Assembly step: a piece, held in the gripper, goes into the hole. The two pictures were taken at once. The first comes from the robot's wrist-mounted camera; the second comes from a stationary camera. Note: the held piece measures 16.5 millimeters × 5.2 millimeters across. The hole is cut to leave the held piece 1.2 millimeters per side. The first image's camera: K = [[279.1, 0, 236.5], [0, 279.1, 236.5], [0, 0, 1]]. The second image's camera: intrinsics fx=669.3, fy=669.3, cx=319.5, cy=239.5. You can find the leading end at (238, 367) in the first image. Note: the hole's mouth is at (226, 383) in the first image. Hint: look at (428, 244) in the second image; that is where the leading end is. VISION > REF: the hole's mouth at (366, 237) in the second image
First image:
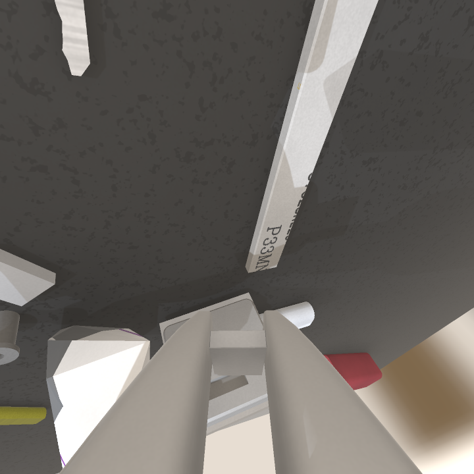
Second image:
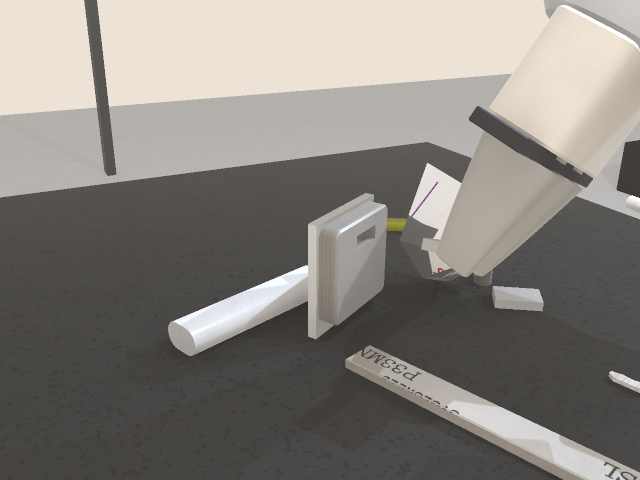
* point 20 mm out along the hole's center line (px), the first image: (223, 369)
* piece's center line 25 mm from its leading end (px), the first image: (237, 338)
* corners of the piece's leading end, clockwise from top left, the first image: (215, 360), (260, 360), (261, 375), (214, 375)
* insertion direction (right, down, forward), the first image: [0.03, 0.67, 0.74]
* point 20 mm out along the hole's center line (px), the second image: (402, 246)
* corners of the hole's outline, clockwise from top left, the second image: (357, 236), (375, 224), (375, 238), (356, 250)
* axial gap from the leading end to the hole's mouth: 35.1 mm
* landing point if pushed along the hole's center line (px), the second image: (362, 228)
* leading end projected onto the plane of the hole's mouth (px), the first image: (240, 393)

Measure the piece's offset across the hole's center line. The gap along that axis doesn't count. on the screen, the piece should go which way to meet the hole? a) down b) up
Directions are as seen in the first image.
b

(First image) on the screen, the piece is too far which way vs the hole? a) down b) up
a

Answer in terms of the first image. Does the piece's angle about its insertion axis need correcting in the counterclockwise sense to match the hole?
Yes.

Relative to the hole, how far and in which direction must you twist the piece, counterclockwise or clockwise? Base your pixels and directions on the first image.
Twist it 20.2° counterclockwise.

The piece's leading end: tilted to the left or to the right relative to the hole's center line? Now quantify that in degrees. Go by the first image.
left, 1.3 deg

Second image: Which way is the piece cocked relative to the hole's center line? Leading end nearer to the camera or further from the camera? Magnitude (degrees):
further, 1.3 deg

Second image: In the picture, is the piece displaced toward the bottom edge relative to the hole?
No
